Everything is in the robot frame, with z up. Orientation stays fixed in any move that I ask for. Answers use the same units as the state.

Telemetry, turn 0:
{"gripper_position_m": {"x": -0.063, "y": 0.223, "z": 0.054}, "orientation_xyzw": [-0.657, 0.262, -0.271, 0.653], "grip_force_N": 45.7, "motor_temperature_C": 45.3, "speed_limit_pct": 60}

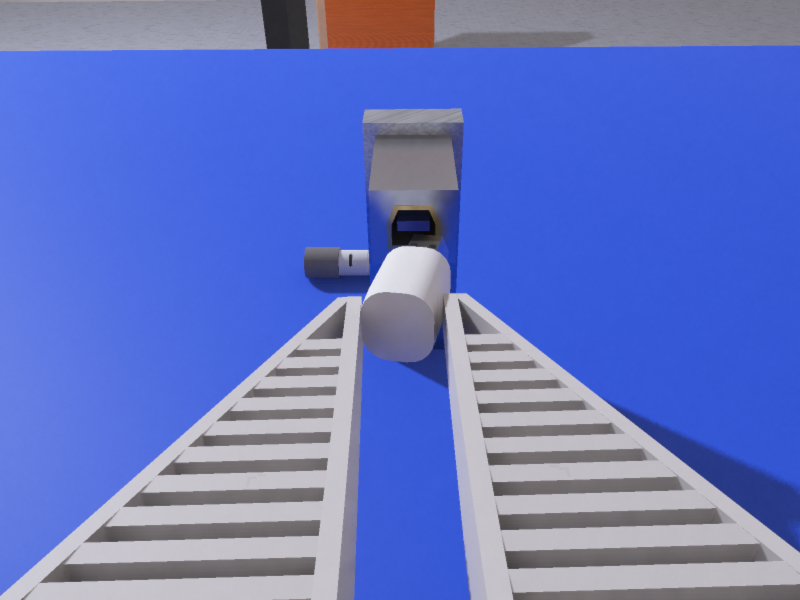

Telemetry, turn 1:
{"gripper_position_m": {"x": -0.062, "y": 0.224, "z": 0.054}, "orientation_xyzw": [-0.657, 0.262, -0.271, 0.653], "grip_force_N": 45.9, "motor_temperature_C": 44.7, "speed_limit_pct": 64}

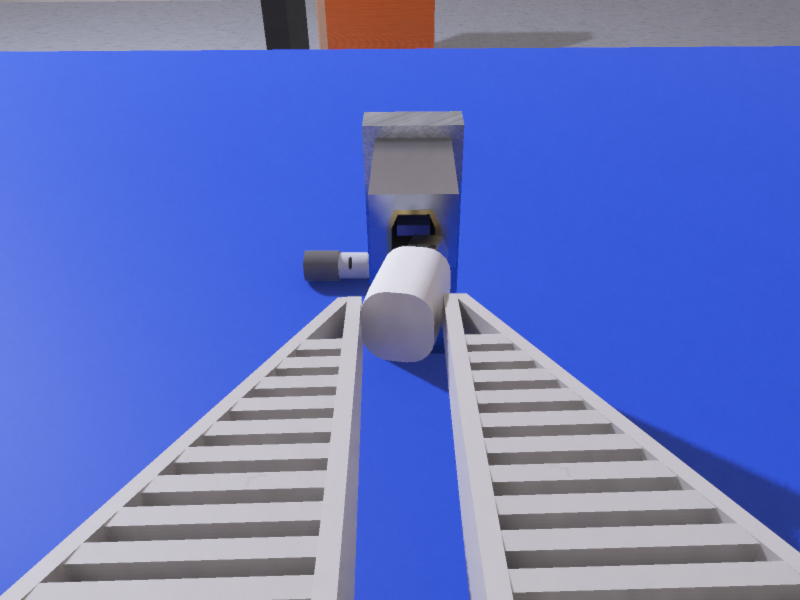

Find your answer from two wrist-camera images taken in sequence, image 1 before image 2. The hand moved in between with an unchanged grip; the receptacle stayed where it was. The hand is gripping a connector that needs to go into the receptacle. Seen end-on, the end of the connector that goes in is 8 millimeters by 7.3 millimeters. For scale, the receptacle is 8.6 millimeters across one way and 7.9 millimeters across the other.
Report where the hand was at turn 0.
{"x": -0.063, "y": 0.223, "z": 0.054}
